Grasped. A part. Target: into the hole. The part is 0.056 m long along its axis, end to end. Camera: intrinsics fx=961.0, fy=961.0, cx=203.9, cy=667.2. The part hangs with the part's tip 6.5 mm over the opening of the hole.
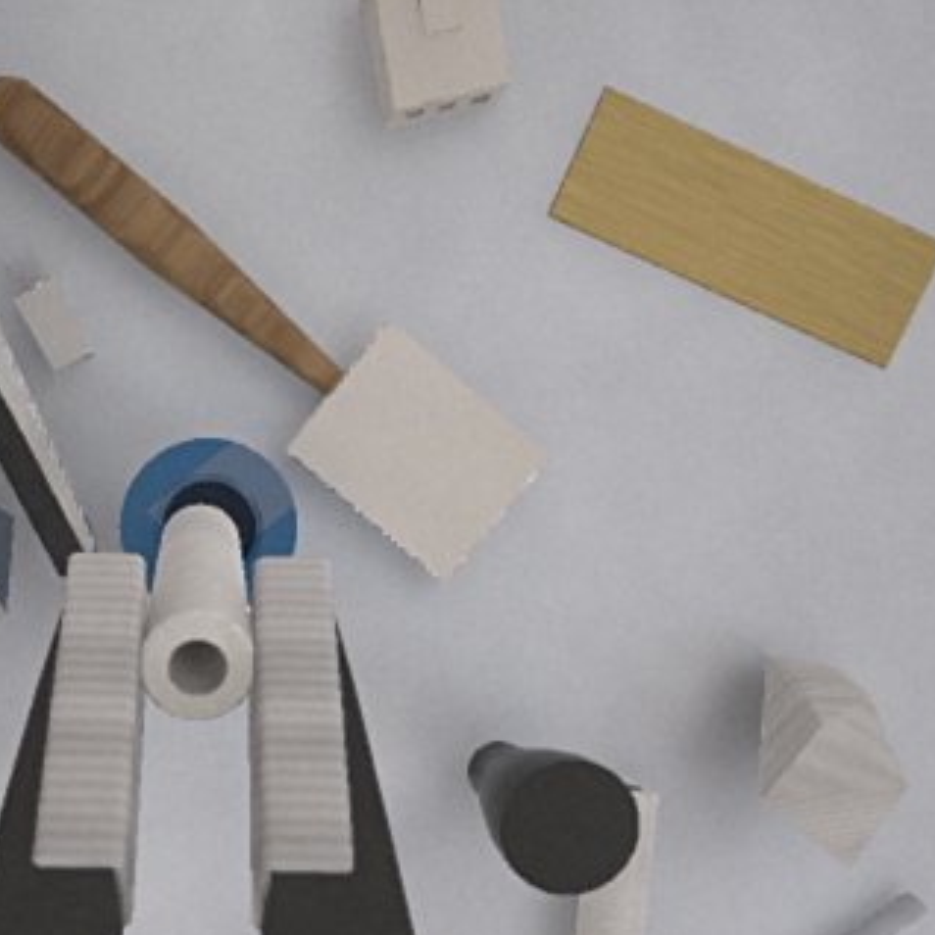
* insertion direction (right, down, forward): [0.00, -0.13, 0.99]

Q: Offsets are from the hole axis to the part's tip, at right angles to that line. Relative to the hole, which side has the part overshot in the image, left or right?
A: Left
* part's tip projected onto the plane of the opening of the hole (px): (200, 543)
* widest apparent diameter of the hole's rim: 97 px
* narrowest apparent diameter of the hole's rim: 95 px
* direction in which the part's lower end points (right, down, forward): [0.00, -0.35, 0.94]
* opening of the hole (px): (208, 528)
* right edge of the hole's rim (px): (256, 528)
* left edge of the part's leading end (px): (161, 543)

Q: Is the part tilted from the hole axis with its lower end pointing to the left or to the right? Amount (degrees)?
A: left, 0.2°

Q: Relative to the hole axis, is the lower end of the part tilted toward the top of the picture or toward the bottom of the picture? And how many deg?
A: up, 13.0°

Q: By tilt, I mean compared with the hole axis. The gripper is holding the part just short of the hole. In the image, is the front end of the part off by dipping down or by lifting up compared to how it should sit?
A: up

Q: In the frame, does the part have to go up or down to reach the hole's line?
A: It has to go up in the frame.

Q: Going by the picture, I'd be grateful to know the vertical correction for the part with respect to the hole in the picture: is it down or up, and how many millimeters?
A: Up, 2.3 mm
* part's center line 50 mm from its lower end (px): (198, 649)
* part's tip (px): (200, 543)
